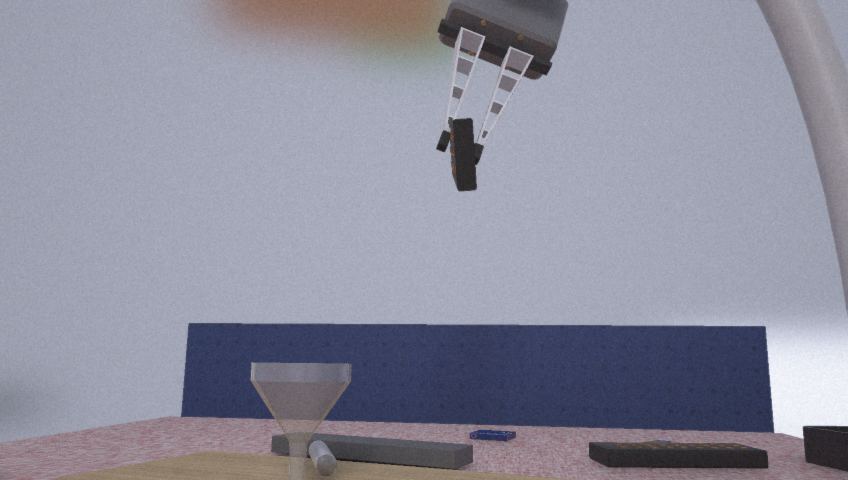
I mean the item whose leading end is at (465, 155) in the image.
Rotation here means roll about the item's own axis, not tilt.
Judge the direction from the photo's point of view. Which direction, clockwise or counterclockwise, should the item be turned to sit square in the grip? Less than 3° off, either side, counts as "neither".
clockwise
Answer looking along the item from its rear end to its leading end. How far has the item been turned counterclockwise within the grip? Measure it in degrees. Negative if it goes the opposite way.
-25
